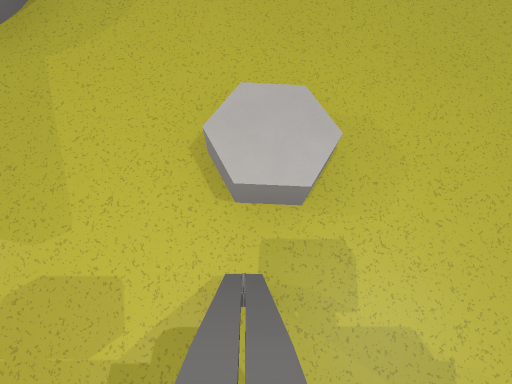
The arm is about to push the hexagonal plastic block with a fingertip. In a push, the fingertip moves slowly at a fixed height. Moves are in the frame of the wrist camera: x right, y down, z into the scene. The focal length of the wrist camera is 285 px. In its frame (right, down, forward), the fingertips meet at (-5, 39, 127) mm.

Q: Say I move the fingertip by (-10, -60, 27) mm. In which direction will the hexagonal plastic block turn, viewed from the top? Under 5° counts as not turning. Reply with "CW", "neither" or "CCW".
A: CW
